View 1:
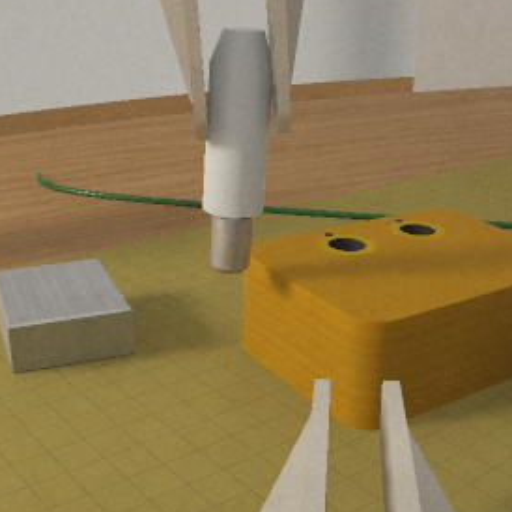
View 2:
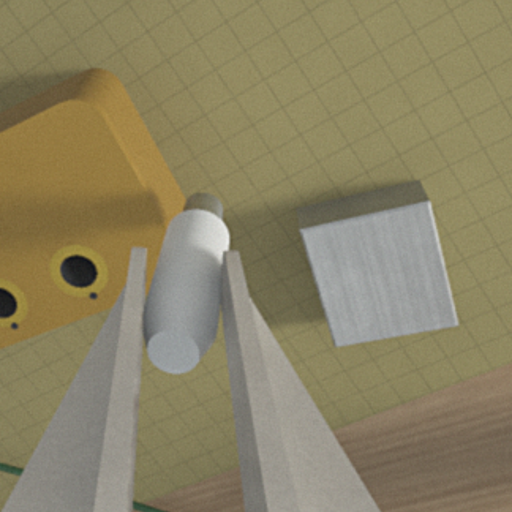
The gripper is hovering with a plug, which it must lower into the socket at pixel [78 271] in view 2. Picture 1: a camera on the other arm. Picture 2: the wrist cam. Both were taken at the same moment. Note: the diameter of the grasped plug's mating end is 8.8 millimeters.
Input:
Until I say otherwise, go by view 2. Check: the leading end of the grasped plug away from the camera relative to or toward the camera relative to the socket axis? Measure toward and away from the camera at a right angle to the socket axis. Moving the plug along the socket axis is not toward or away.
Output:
Toward
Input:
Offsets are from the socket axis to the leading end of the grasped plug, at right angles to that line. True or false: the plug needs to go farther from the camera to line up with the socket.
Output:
True
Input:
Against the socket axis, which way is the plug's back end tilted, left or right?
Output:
Left
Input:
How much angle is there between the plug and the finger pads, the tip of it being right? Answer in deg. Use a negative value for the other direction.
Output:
8
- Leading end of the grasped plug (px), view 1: (229, 268)
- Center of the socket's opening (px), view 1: (346, 244)
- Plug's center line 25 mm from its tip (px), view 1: (235, 158)
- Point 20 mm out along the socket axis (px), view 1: (351, 166)
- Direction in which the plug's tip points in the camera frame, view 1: [-0.07, 0.92, 0.38]
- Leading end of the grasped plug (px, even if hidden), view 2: (203, 207)
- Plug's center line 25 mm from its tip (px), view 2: (191, 264)
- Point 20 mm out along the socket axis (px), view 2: (59, 319)
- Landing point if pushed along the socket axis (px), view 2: (204, 203)
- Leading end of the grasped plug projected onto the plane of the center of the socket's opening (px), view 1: (229, 277)
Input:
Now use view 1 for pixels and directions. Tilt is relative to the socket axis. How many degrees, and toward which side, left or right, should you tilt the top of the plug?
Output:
2 degrees, left
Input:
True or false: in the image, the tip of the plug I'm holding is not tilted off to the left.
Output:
False
